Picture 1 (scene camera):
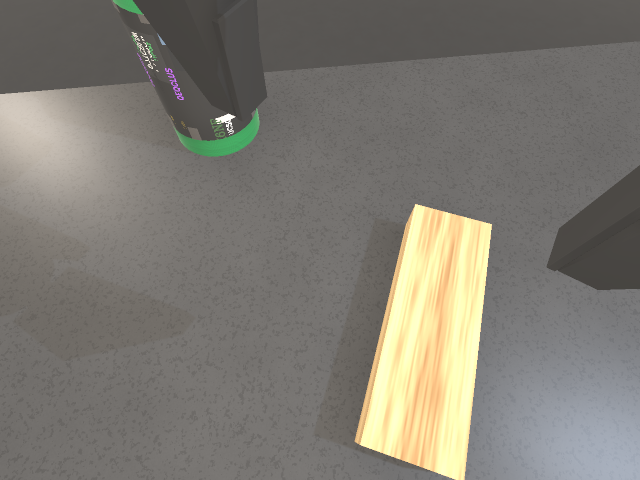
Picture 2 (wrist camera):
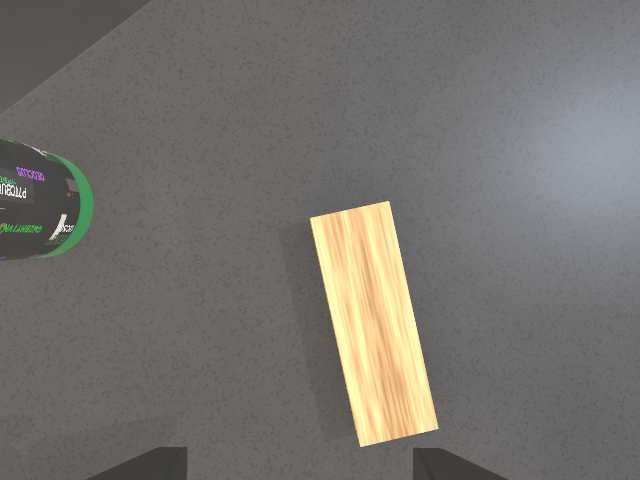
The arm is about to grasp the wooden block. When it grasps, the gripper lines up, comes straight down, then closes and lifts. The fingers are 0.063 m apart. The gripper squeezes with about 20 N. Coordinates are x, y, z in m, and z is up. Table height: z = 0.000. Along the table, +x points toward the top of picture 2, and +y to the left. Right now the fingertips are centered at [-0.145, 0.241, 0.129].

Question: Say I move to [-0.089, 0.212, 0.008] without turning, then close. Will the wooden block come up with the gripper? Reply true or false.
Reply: true

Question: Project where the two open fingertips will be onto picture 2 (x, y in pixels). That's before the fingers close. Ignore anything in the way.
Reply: [299, 250] and [415, 252]

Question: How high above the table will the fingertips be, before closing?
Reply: 0.008 m

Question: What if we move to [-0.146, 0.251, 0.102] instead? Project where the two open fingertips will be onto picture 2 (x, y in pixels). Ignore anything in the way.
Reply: [177, 428] and [363, 429]

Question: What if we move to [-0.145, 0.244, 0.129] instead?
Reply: [176, 462] and [401, 463]

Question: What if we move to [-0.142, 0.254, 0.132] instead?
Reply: [137, 457] and [367, 458]
